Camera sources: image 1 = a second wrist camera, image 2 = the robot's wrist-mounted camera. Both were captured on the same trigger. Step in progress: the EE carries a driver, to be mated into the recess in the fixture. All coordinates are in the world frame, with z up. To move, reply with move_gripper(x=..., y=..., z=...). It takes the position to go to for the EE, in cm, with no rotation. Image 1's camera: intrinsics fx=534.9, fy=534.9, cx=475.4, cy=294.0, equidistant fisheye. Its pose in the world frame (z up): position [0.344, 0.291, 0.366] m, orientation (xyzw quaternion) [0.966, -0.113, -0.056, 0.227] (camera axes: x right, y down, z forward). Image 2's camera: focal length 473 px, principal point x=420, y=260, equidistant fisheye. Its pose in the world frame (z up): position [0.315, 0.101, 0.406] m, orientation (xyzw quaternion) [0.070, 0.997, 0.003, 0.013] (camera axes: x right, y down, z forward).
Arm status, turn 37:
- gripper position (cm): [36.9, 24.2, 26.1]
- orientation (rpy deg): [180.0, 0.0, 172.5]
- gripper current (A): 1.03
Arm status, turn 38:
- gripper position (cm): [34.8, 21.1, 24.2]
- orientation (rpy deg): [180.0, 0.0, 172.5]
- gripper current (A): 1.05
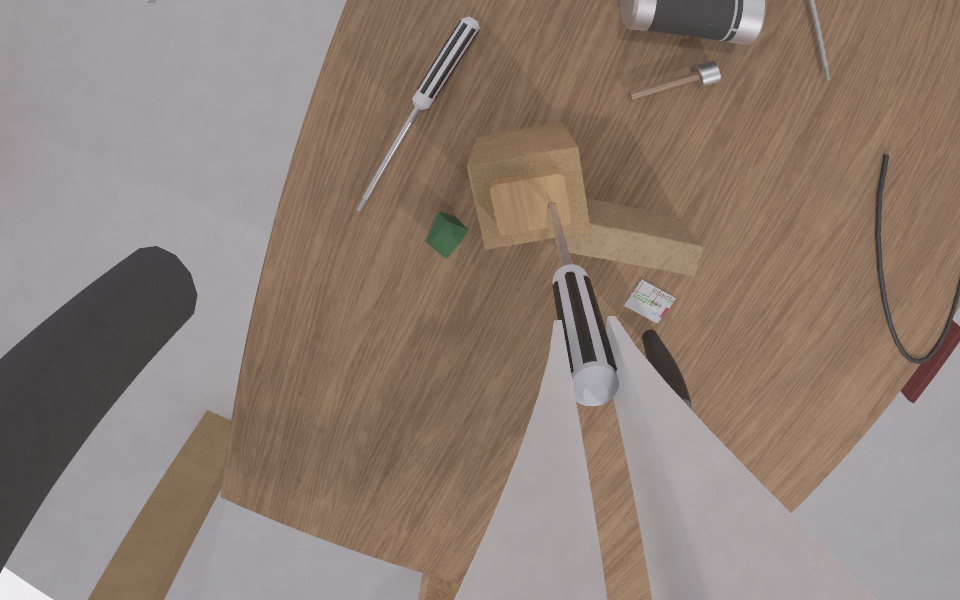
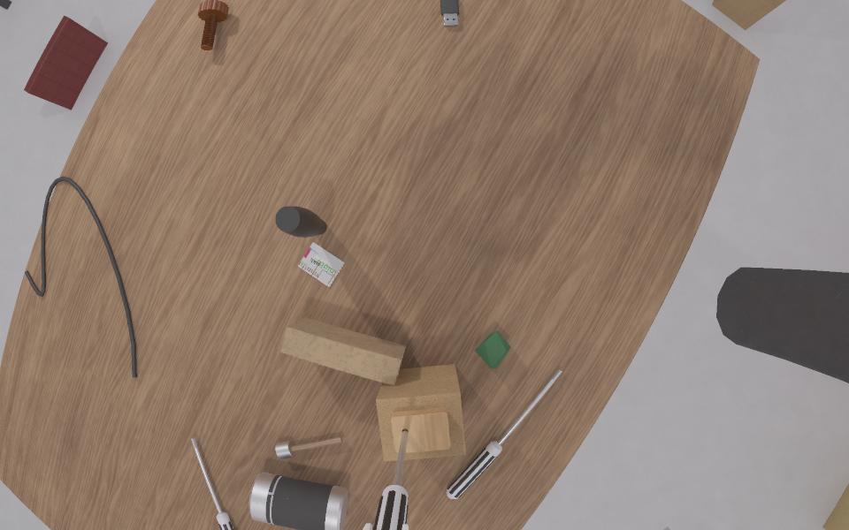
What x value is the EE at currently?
34.8 cm
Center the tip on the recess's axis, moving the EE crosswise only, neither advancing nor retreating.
move_gripper(x=34.8, y=21.0, z=24.2)
